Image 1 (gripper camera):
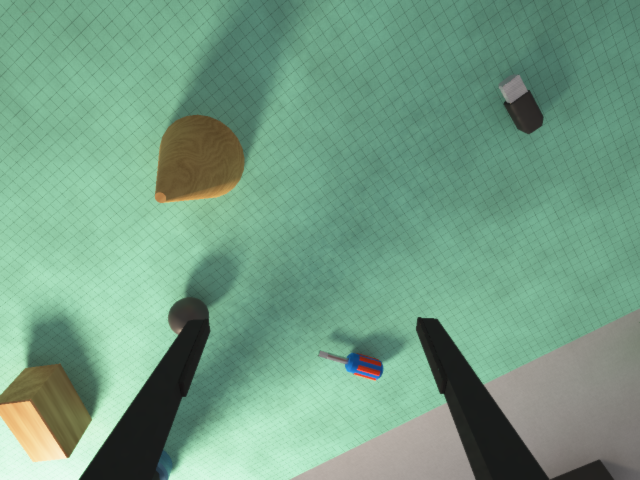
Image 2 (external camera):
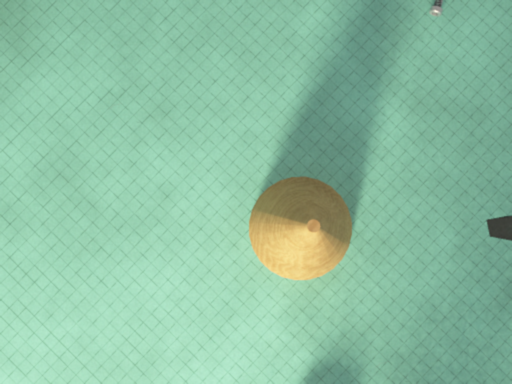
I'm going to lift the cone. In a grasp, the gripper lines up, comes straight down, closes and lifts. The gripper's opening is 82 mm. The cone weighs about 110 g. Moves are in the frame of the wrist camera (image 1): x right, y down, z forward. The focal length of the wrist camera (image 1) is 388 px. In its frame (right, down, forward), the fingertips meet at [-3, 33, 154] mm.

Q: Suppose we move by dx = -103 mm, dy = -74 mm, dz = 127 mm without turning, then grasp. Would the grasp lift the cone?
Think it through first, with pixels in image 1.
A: Open fingertips: [117, 184] and [231, 184]
Their height above the table: 78 mm
Way in: clear.
The fingers overlap it by 29 mm from their tips.
Width at the pads: 25 mm
Once gripped, the pads press on it about 20° from head-on.
Weight: about 110 g
Center of mass: [193, 167], 1 mm horizontally from the middle of where it's gripped
The pads can hold that.
Answer: Yes.

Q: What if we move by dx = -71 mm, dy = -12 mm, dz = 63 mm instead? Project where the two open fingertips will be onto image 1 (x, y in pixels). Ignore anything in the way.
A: [115, 278] and [262, 277]

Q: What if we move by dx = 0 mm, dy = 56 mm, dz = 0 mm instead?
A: [209, 467] and [416, 464]

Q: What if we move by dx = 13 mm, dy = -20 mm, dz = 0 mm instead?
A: [243, 274] and [449, 273]

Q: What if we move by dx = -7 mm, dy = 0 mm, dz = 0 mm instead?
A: [192, 324] and [399, 323]
